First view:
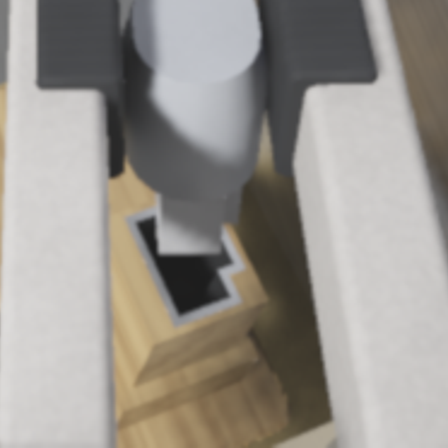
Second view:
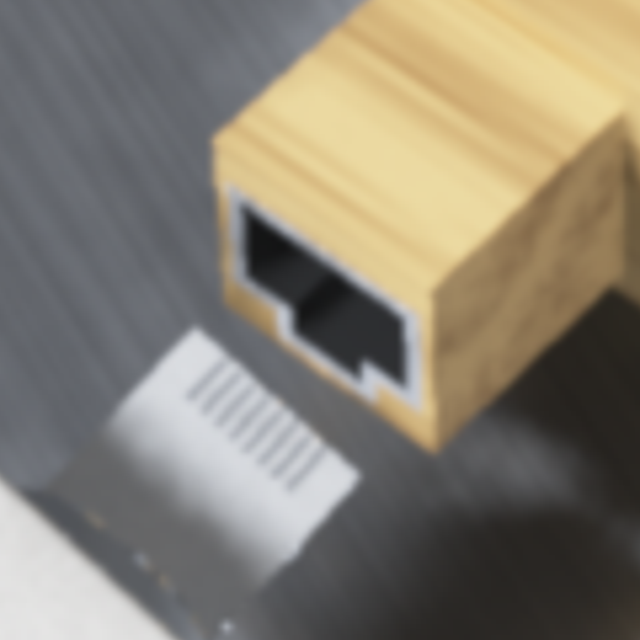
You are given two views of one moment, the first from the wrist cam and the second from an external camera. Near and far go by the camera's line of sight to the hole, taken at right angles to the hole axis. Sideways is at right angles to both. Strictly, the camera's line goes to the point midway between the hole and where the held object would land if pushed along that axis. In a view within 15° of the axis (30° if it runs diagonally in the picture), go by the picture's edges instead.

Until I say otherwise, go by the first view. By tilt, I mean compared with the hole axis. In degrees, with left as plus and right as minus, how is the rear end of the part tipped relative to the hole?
+10°
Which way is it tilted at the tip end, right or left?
right
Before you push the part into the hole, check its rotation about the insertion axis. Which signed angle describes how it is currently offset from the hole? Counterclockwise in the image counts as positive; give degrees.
-23°
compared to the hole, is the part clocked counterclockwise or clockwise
clockwise
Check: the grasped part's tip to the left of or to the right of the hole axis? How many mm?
Left, 2 mm
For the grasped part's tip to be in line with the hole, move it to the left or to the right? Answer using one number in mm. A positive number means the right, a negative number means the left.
2
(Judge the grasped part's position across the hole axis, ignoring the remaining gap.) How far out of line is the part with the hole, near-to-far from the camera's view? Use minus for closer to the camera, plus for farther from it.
+2 mm
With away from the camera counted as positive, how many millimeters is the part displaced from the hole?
2 mm
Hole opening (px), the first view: (182, 259)
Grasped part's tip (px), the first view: (185, 205)
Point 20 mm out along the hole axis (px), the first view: (219, 183)
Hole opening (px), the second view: (324, 296)
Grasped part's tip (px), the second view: (257, 426)
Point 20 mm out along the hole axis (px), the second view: (72, 532)
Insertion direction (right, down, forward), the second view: [0.68, -0.54, 0.50]
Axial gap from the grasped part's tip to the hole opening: 9 mm
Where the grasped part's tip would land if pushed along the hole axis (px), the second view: (364, 325)
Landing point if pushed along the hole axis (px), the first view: (171, 236)
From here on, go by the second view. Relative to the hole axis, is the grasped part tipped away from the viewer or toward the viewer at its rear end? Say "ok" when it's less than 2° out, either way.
Toward
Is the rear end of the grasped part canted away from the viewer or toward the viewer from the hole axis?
Toward
